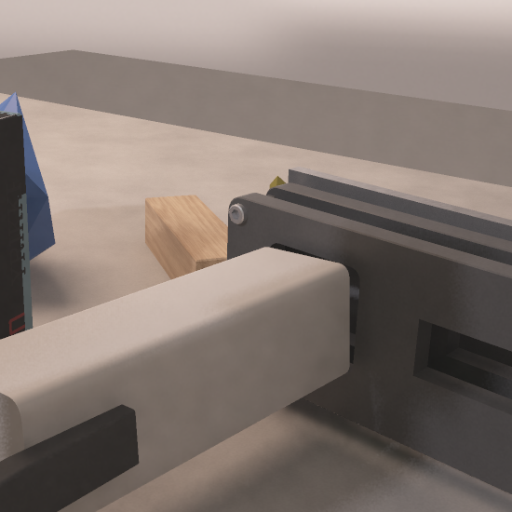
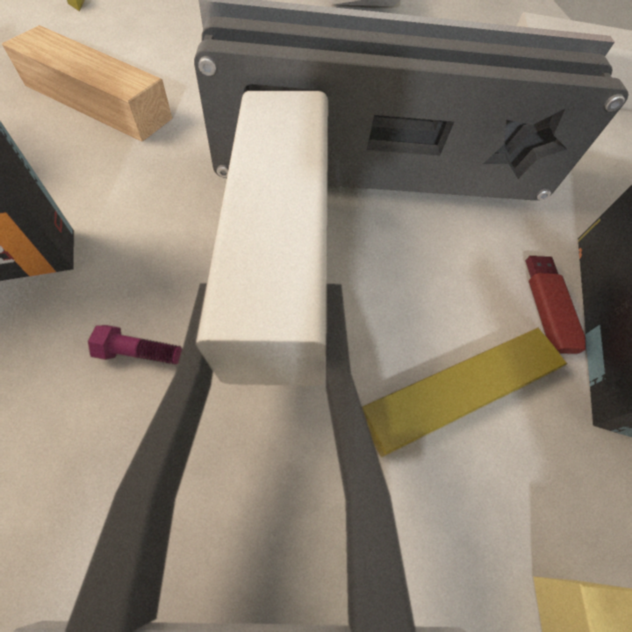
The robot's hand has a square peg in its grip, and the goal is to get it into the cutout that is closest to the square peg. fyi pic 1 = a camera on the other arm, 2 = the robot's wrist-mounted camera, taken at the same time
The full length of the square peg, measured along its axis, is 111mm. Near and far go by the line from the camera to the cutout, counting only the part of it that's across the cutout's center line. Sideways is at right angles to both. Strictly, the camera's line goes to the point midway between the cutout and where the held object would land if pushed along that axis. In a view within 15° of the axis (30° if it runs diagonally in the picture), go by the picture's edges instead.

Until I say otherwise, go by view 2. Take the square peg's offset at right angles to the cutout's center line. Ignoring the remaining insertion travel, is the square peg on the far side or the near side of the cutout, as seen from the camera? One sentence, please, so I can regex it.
It is on the near side.
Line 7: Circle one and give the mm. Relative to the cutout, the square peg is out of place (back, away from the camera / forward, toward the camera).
Forward, toward the camera, 1.3 mm
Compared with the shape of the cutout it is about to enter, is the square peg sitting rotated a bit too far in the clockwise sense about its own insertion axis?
No
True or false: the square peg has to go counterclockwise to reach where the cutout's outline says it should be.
False.
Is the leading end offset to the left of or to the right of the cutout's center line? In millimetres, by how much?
right, 0.9 mm
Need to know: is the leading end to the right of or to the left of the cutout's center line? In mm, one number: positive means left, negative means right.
-0.9
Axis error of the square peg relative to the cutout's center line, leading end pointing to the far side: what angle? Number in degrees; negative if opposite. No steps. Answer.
-0.3
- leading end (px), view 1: [303, 309]
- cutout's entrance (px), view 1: [310, 307]
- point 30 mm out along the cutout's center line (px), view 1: [245, 336]
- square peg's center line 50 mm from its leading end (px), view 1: [185, 361]
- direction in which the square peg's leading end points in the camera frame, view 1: [0.67, -0.23, 0.70]
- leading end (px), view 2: [287, 130]
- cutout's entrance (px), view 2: [285, 126]
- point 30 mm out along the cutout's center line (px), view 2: [282, 172]
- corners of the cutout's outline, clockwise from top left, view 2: [242, 83], [329, 90], [321, 162], [248, 156]
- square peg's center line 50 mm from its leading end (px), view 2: [280, 214]
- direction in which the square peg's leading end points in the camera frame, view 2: [0.02, -0.87, 0.49]
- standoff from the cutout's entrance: 4.8 mm
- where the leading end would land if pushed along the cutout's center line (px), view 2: [287, 123]
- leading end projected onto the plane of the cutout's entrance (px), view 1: [312, 305]
